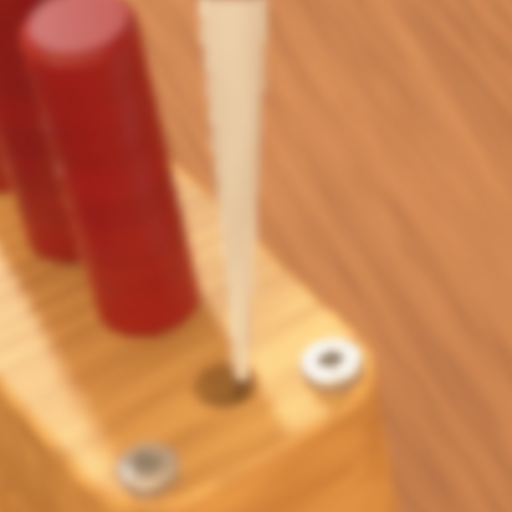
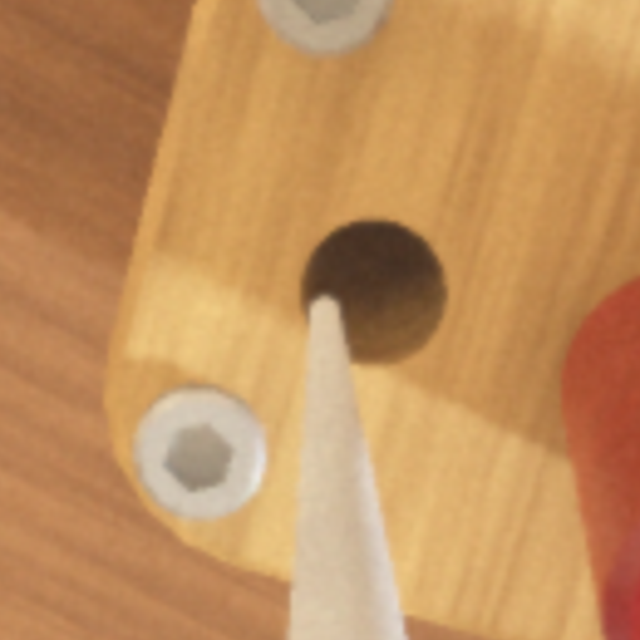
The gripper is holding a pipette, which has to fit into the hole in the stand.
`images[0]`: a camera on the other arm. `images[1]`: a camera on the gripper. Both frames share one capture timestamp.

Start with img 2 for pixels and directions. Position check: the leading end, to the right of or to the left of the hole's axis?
Left
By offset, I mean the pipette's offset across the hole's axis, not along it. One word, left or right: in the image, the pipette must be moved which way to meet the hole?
right
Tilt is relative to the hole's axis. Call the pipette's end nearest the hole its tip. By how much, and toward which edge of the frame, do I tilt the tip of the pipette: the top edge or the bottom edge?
15.1° toward the bottom edge
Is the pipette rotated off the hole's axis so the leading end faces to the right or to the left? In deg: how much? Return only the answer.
2.7° left
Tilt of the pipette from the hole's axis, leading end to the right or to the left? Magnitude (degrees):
2.7° left
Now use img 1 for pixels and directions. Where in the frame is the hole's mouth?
(225, 384)
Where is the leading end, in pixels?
(241, 376)
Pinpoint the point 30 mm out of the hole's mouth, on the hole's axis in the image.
(174, 158)
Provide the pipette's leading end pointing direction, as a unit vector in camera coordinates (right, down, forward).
[-0.03, 0.79, 0.61]
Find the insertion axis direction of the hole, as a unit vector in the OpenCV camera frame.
[0.09, 0.62, 0.78]
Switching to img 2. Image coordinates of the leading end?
(324, 311)
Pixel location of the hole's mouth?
(373, 293)
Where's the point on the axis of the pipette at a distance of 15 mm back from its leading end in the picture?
(335, 474)
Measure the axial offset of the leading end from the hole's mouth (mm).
2.0
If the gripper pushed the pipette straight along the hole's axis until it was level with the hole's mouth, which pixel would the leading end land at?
(325, 301)
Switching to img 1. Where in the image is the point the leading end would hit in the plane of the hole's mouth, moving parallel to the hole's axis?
(244, 390)
